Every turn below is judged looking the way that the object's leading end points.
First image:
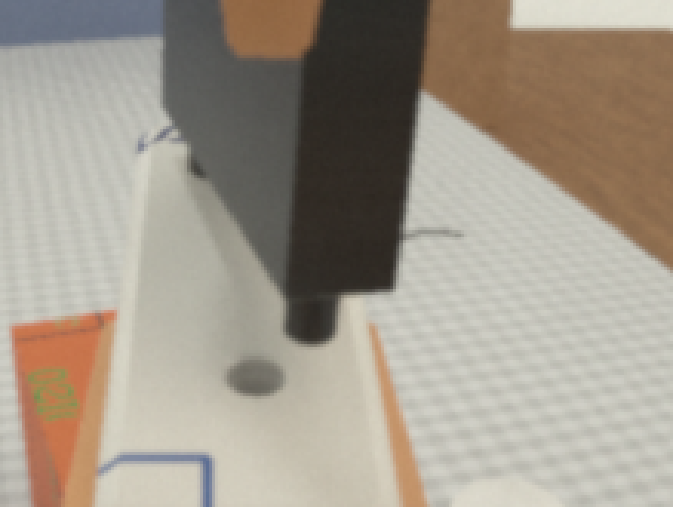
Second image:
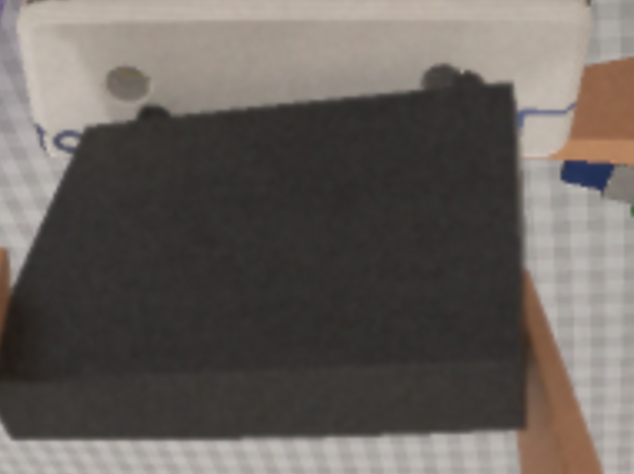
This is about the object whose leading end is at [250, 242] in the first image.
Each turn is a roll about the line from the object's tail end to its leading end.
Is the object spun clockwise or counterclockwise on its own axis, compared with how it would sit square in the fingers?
counterclockwise
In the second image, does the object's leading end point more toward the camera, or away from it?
away
